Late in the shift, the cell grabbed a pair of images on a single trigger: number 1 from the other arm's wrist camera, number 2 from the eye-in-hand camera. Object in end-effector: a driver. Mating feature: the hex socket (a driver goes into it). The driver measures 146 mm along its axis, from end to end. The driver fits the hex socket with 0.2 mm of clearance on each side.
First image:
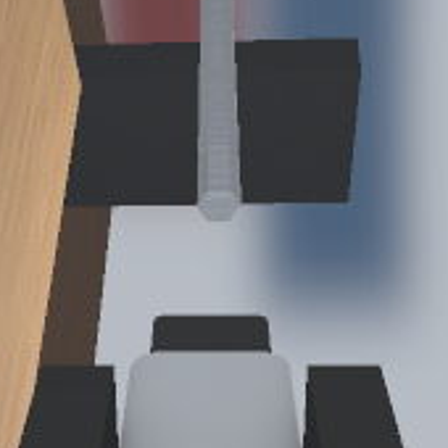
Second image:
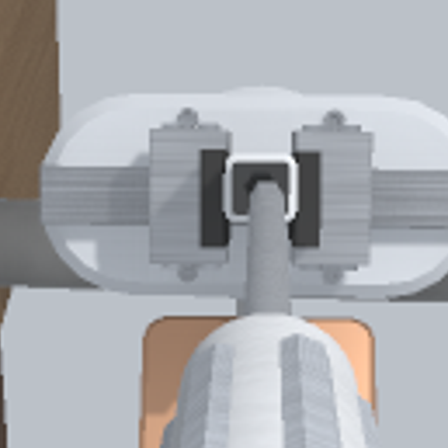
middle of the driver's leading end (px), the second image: (266, 196)
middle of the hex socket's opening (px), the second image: (260, 188)
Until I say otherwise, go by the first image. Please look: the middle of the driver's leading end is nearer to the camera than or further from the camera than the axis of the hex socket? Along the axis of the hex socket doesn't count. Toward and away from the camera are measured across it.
nearer
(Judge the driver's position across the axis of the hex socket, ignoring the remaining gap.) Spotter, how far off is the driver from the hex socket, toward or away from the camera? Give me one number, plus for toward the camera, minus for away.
+1 mm
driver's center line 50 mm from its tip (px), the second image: (267, 293)
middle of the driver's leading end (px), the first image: (219, 207)
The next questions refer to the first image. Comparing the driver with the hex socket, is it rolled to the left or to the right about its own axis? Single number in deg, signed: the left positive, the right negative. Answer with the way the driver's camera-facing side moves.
0
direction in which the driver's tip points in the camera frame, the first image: [0.00, 0.61, -0.79]
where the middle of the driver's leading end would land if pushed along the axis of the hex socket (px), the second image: (266, 195)
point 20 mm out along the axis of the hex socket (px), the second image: (260, 188)
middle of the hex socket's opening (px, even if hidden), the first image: (210, 359)
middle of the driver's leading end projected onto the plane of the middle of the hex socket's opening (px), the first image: (221, 348)
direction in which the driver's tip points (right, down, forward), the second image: [0.00, -0.37, 0.93]
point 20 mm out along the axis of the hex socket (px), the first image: (210, 255)
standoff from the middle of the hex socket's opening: 30 mm
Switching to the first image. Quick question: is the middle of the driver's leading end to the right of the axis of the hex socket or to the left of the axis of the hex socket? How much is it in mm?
right, 1 mm
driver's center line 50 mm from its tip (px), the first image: (216, 17)
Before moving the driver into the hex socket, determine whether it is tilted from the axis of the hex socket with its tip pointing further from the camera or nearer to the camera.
further
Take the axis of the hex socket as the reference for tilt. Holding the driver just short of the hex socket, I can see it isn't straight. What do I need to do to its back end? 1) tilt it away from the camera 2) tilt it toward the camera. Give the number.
1
